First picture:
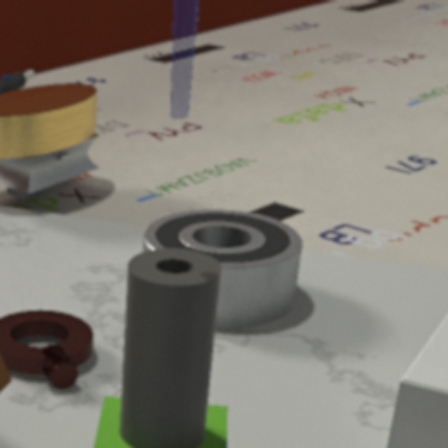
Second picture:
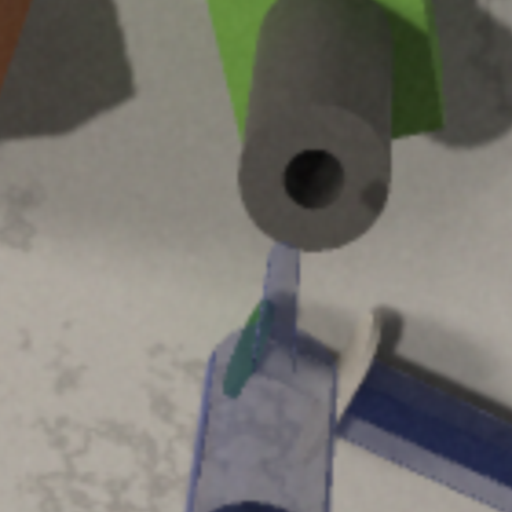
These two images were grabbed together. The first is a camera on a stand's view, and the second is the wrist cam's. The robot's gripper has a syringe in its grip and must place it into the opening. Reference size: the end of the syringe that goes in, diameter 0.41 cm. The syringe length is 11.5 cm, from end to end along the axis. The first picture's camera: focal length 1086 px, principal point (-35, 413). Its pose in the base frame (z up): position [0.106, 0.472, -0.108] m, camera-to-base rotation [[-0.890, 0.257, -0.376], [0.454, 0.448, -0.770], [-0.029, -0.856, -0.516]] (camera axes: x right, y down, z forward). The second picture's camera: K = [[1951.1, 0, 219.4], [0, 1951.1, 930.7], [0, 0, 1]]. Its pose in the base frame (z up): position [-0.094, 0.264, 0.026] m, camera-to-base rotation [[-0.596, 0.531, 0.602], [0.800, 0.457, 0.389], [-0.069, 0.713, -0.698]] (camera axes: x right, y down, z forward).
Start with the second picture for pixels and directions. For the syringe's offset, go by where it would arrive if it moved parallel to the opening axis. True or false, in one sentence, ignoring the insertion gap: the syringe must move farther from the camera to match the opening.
True, it must move farther from the camera.
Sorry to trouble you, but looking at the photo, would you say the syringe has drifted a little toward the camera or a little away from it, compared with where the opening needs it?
toward
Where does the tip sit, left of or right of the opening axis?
left
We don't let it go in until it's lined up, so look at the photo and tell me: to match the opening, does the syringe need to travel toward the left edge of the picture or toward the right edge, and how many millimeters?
Toward the right edge, 2 mm
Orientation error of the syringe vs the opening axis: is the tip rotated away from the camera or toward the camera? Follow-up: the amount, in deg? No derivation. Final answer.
toward, 1°
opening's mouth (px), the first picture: (174, 266)
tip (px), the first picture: (179, 116)
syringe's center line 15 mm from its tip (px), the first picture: (184, 29)
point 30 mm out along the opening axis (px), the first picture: (186, 106)
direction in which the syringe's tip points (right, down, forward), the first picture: [0.04, 0.85, 0.53]
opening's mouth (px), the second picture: (314, 179)
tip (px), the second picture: (284, 256)
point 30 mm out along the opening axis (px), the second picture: (304, 309)
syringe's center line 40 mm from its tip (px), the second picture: (261, 477)
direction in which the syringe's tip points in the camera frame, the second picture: [0.07, -0.73, 0.68]
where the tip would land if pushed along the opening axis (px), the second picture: (295, 143)
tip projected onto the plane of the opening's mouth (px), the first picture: (169, 256)
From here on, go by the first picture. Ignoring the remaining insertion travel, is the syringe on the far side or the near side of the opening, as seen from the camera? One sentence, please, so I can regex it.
It is on the far side.
